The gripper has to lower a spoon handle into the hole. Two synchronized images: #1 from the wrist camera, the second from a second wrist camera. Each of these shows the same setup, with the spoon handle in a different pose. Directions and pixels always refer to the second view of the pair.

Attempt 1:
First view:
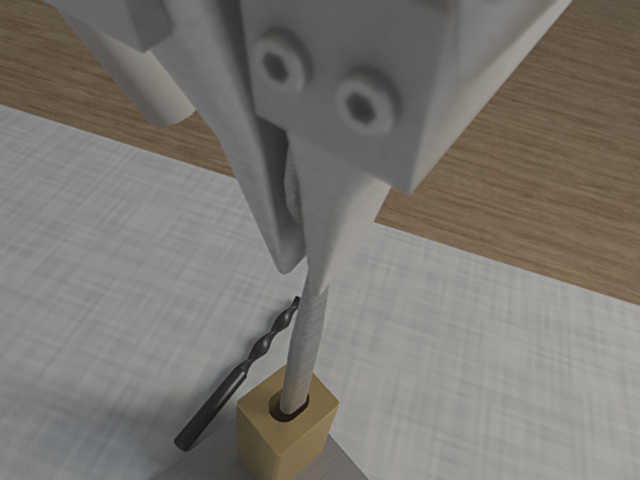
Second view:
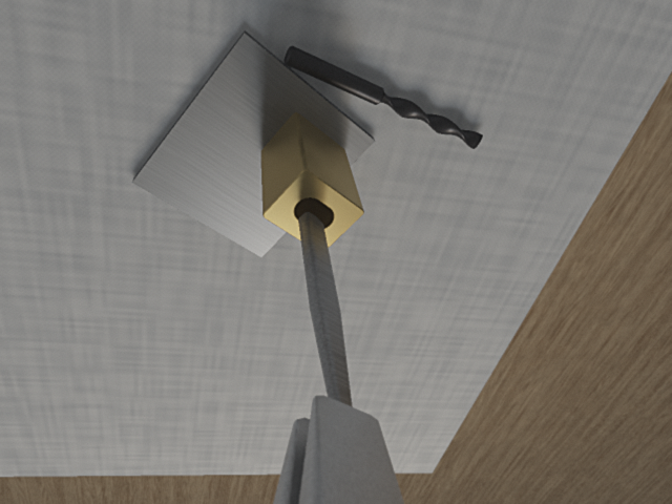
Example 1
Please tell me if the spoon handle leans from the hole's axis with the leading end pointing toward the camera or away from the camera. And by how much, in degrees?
0 degrees
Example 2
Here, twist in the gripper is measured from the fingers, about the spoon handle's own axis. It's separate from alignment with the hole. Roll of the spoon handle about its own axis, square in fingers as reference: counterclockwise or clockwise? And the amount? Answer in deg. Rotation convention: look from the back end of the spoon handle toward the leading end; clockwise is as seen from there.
11 degrees clockwise
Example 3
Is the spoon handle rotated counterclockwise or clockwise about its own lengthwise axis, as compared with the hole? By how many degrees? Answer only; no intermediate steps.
0 degrees
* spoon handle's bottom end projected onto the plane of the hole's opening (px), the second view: (310, 217)

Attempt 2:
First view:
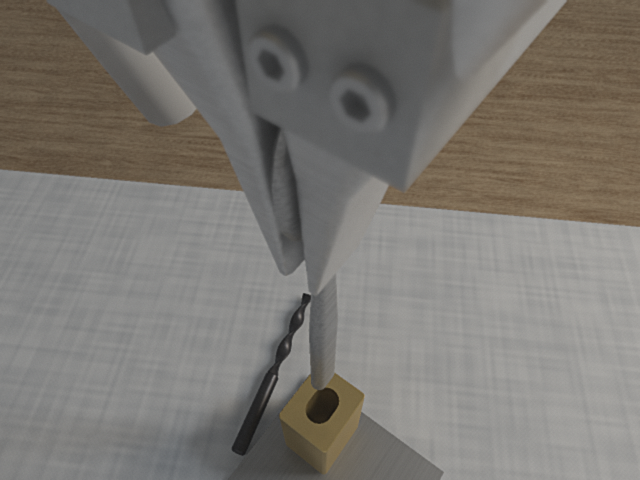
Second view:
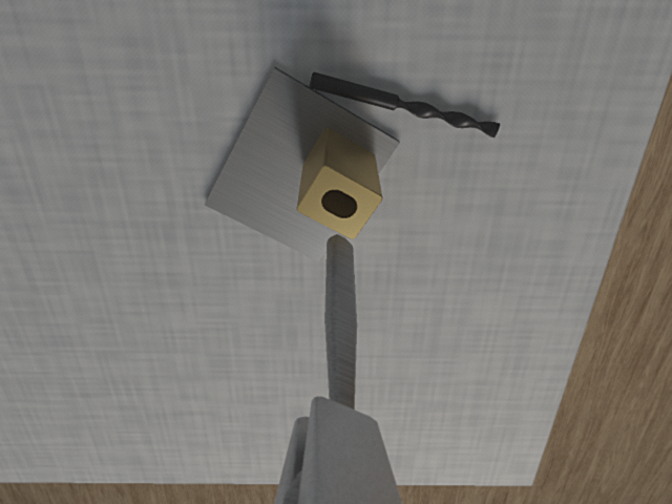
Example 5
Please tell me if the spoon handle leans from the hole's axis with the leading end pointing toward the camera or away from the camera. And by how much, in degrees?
0 degrees
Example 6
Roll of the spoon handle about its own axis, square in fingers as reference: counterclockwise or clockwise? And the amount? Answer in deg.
0 degrees
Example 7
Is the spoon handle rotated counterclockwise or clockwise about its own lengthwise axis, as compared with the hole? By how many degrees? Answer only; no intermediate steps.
0 degrees
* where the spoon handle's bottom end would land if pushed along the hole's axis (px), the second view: (339, 204)

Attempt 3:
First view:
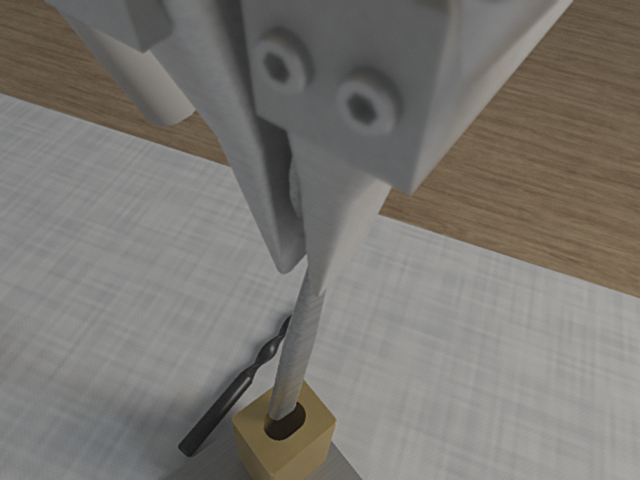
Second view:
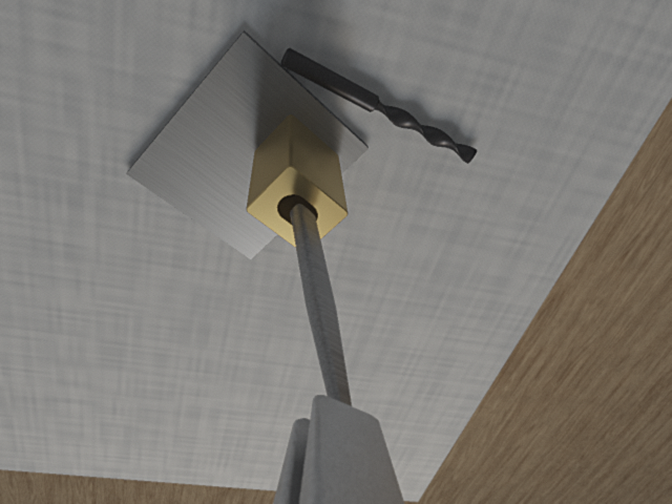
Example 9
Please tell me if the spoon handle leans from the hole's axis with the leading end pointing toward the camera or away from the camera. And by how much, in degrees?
5 degrees toward
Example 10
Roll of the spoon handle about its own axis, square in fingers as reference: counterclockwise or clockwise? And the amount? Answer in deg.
14 degrees clockwise
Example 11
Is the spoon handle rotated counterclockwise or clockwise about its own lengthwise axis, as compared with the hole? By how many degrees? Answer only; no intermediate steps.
1 degree clockwise
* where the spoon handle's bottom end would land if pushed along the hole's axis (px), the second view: (301, 207)
